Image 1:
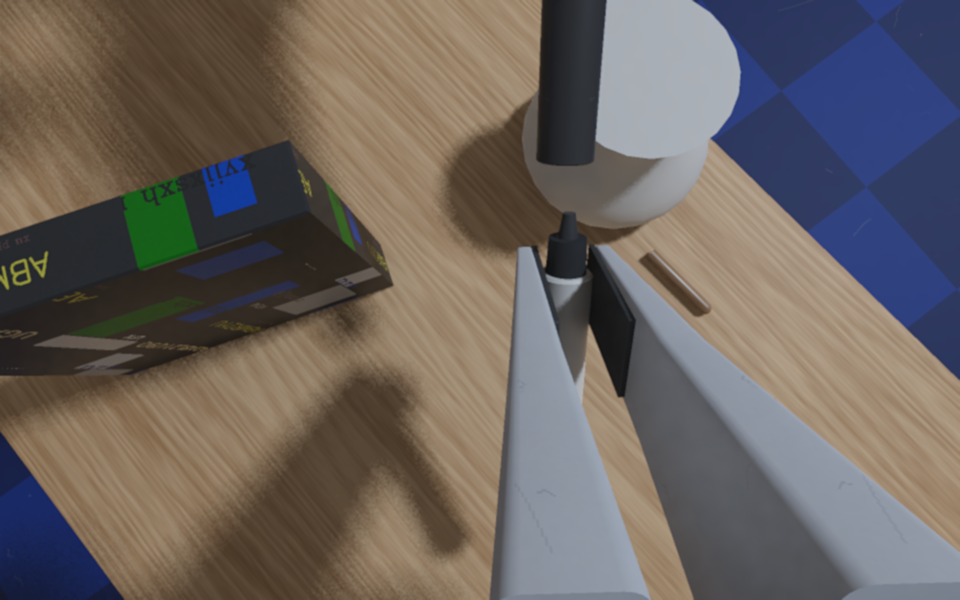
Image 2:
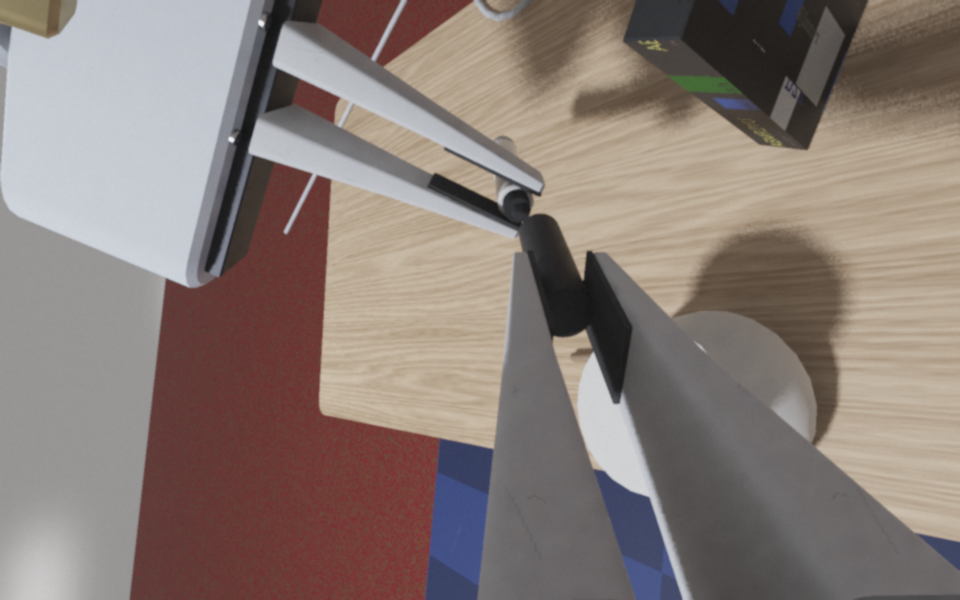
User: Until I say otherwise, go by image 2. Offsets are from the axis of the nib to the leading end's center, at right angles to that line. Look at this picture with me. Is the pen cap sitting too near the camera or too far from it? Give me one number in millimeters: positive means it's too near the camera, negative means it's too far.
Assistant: -3.1 mm

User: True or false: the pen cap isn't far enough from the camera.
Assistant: False

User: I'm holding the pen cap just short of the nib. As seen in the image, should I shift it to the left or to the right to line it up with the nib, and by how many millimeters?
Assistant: To the left, 4.3 mm
